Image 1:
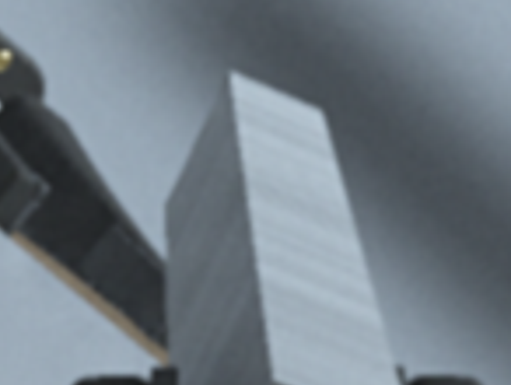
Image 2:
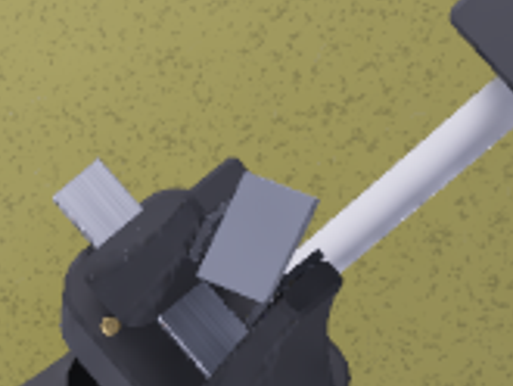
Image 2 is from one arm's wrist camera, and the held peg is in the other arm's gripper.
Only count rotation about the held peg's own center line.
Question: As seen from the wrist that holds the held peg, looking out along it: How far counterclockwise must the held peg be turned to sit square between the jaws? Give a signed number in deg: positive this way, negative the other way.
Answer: +25.5
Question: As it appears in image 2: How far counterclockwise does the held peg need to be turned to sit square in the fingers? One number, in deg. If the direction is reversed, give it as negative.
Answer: -25.5
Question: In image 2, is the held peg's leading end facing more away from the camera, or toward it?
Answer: toward
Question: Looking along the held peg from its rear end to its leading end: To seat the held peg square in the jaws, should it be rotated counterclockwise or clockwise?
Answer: counterclockwise
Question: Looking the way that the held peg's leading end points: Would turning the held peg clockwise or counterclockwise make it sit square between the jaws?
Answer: counterclockwise
